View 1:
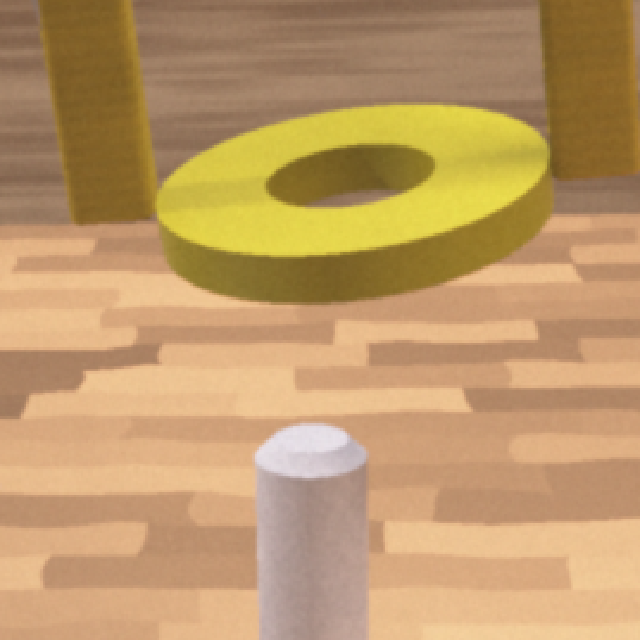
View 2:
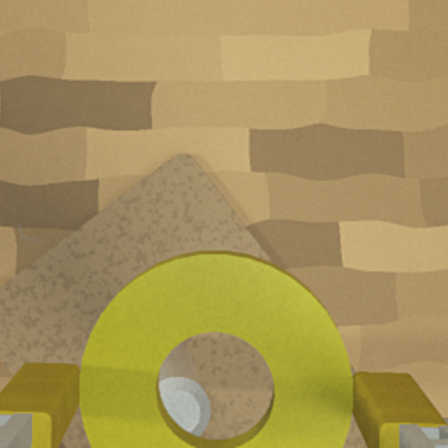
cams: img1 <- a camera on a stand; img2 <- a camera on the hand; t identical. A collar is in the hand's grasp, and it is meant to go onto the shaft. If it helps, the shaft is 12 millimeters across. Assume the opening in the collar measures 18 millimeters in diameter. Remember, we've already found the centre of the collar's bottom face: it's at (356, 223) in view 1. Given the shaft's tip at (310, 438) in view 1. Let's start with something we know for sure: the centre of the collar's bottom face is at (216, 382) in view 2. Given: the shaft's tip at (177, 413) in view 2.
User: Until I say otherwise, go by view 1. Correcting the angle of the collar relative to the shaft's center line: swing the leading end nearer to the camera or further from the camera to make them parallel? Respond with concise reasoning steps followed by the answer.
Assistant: Leading end at (356, 223)
10 mm back along its center line: (344, 135)
If it were straight, that would be at (355, 131)
The difference has a component of 2.1 px nearer to the camera
At about 2.48 px/mm, that's 2.1 / 2.48 = 0.8 mm
Its back end leans asin(0.8 / 10) = 5° that way, so its leading end points further from the camera
Answer: Nearer

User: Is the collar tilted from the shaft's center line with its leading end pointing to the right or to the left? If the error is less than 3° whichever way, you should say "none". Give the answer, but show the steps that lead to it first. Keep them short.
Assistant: Leading end at (356, 223)
10 mm back along its center line: (344, 135)
If it were straight, that would be at (355, 131)
The difference has a component of 11.3 px to the left
At about 9.6 px/mm, that's 11.3 / 9.6 = 1.2 mm
Its back end leans asin(1.2 / 10) = 7° that way, so its leading end points to the right
Answer: Right

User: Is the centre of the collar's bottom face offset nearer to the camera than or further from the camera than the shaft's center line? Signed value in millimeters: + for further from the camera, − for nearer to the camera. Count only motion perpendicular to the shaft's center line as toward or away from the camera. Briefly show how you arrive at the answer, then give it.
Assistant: Leading end at (356, 223), shaft at (310, 438)
Gap along the axis ≈ 21.0 mm
Pushed straight on, it lands at (358, 407)
Its miss has a component of 30.1 px further from the camera
Scale that way ≈ 3.45 px/mm
Offset = 30.1 / 3.45 = 8.7 mm
Answer: 8.7

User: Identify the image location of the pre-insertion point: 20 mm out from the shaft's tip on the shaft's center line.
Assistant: (307, 258)

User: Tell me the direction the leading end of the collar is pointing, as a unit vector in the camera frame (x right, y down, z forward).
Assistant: [0.17, 0.90, 0.40]

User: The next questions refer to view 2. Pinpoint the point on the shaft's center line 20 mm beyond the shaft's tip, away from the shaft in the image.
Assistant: (183, 438)

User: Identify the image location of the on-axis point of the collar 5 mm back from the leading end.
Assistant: (215, 390)

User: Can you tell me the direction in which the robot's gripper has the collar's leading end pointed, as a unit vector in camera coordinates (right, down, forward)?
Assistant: [0.06, 0.02, 1.00]

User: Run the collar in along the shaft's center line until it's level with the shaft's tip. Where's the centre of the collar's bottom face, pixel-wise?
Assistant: (206, 362)

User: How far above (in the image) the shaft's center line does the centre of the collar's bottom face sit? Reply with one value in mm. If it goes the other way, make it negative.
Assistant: 8.8

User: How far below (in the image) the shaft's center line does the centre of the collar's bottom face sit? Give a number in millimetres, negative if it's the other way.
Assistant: -8.8
